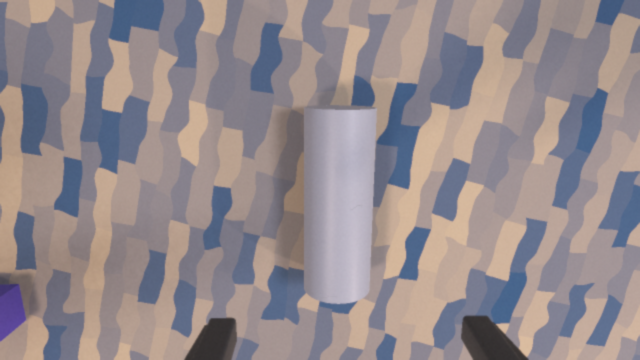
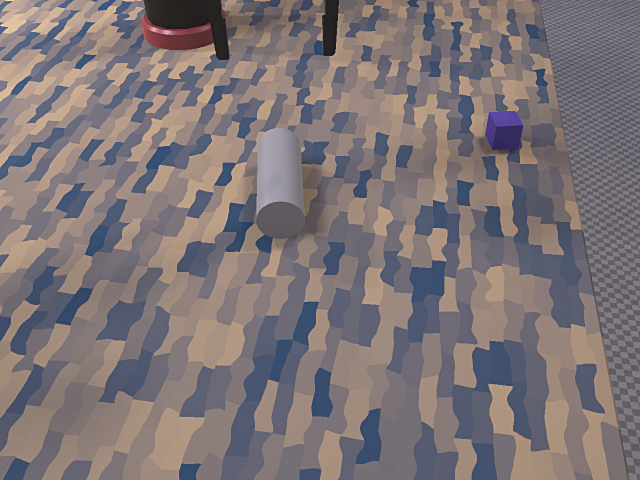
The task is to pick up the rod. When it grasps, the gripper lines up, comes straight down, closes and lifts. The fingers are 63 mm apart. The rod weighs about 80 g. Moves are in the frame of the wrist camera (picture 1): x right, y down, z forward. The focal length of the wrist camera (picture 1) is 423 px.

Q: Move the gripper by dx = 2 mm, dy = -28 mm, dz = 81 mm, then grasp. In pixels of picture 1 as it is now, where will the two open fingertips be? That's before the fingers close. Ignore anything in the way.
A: (275, 209) and (408, 208)

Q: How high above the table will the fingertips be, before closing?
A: 31 mm

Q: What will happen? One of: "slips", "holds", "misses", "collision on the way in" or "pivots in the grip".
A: slips
